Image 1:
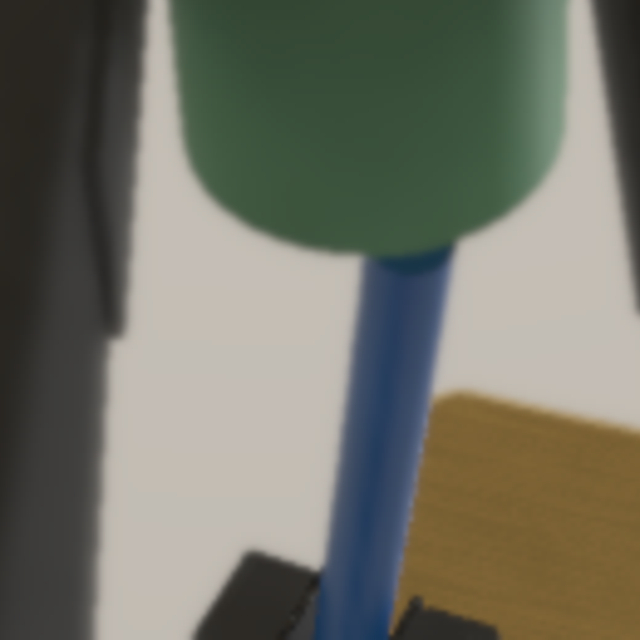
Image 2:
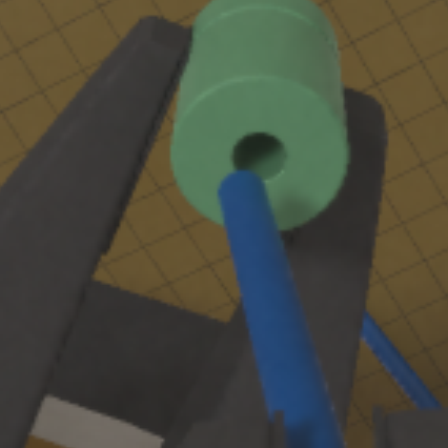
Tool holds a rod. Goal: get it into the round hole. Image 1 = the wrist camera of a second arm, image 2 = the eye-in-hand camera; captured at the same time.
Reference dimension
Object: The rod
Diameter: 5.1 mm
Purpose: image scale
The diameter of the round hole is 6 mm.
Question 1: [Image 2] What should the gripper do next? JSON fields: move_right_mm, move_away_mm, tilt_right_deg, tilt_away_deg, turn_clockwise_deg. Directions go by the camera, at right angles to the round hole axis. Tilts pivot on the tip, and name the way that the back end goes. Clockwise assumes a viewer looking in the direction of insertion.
{"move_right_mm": 1.8, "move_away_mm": 0.3, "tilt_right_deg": -7, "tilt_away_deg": 4, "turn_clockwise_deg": 0}
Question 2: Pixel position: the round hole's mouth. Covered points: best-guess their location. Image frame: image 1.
(373, 123)
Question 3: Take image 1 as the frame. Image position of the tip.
(411, 238)
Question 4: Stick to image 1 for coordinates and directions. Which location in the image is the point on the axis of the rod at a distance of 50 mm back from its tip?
(352, 625)
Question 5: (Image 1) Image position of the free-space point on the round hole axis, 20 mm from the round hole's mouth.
(382, 354)
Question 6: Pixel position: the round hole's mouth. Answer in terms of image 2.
(259, 157)
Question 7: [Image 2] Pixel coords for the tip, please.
(241, 192)
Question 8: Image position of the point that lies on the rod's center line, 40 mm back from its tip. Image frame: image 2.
(293, 382)
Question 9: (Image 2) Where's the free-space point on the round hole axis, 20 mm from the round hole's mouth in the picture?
(257, 245)
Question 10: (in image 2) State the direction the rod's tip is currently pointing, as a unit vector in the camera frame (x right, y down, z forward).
[-0.11, -0.17, 0.98]
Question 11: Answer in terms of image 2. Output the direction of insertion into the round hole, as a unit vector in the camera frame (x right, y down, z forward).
[0.01, -0.23, 0.97]
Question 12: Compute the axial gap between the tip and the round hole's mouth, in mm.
9.2 mm
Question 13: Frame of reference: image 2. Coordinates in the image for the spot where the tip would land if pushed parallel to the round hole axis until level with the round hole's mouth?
(243, 154)
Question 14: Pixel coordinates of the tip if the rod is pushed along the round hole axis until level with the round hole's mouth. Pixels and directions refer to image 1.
(408, 125)
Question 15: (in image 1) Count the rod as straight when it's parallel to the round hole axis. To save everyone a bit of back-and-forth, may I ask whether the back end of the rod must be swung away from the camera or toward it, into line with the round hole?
Toward
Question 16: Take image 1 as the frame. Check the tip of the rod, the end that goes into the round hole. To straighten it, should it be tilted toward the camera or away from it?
Away from it
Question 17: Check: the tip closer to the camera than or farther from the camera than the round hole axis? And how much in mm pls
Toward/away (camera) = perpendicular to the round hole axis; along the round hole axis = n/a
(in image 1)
closer, 0.3 mm
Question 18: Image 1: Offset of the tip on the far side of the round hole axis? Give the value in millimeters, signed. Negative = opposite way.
-0.3
